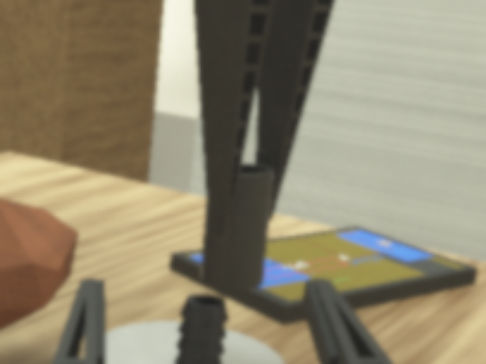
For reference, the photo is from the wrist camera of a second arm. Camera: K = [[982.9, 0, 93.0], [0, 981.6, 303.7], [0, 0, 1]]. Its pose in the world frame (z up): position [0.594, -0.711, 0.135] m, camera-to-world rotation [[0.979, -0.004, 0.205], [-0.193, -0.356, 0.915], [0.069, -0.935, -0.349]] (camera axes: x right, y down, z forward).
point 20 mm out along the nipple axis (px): (213, 234)
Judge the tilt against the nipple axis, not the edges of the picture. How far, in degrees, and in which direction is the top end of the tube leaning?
2° to the left
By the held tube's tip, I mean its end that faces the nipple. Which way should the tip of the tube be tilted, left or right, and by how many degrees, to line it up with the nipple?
Left, 2 degrees
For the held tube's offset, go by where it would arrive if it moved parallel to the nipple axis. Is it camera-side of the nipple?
No.
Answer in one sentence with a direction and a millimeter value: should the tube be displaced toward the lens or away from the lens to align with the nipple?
It should be displaced 11 mm toward the lens.
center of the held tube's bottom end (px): (231, 280)
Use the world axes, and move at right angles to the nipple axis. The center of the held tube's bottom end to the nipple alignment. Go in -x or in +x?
-x
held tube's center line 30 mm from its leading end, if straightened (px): (243, 183)
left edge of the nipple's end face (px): (186, 297)
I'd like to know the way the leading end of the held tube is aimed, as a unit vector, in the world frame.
[0.03, -0.03, -1.00]
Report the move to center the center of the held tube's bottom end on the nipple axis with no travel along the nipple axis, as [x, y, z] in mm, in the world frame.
[-10.3, -8.2, 0.0]
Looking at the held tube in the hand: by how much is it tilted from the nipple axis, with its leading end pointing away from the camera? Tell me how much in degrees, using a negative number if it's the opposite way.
-1
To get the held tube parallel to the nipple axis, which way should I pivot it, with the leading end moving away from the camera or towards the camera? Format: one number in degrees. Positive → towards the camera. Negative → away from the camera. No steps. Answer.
-1
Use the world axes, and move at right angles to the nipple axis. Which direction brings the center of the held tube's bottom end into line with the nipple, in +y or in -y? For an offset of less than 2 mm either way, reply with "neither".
-y
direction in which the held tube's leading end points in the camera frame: [-0.04, 0.95, 0.32]
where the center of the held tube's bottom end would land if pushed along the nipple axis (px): (230, 290)
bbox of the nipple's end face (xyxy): [186, 293, 225, 307]
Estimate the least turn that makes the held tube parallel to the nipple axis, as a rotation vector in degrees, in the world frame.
[2, 2, 0]
